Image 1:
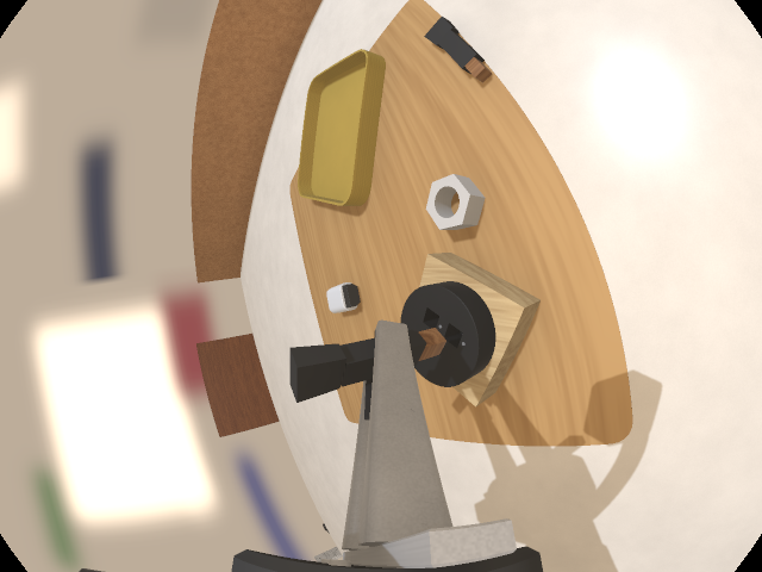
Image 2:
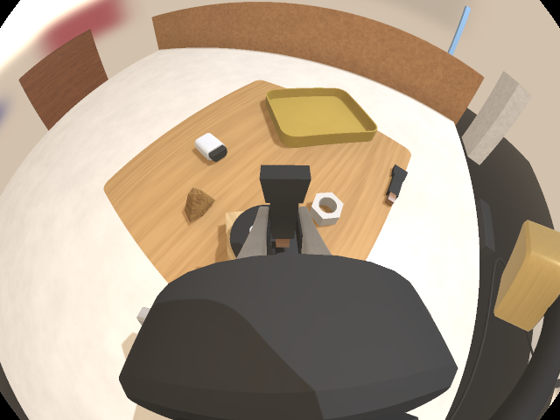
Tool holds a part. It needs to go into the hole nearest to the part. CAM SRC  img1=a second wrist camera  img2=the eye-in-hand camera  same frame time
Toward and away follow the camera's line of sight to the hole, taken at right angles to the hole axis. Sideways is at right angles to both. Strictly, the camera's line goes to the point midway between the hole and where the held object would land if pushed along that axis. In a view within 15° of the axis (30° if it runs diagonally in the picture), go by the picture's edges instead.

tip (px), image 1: (437, 340)
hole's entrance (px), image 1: (453, 335)
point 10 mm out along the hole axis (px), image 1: (440, 340)
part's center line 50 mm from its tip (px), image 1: (344, 365)
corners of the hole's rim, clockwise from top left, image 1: (449, 322), (463, 332), (457, 348), (443, 338)
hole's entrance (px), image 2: (278, 246)
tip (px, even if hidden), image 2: (282, 241)
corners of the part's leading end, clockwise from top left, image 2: (276, 236), (288, 236), (288, 247), (276, 247)
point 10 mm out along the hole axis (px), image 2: (278, 242)
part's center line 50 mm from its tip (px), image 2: (284, 200)
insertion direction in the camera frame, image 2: [-0.05, 0.50, 0.86]
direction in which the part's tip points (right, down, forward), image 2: [-0.01, 0.58, 0.81]
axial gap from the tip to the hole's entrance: 14.8 mm
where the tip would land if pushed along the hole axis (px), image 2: (281, 248)
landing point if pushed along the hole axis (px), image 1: (456, 333)
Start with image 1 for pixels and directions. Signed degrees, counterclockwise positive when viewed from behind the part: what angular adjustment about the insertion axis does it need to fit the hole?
+9
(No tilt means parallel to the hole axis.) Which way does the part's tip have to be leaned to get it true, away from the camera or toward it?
Away
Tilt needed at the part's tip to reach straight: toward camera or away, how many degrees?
Away, 5°
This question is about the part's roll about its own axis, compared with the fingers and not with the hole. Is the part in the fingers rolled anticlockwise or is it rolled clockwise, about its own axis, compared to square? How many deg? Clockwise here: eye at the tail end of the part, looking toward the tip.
0°
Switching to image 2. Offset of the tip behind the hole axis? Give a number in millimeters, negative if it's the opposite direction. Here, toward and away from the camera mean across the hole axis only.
-0.8
